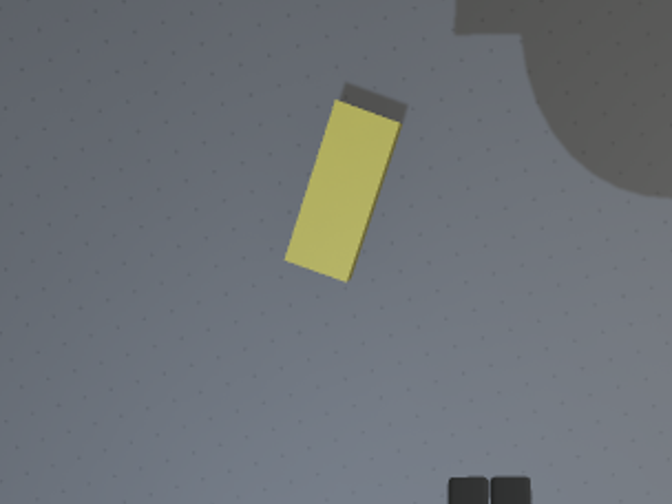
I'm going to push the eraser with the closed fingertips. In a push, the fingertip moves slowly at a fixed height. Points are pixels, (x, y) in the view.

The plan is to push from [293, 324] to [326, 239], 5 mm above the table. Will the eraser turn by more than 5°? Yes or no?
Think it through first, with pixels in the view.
In the view, it goes mostly up.
The center of mass is at [343, 192].
The push's line passes through the center of mass.
Pushing up, through the center of mass, slides it with almost no turn.
Answer: No
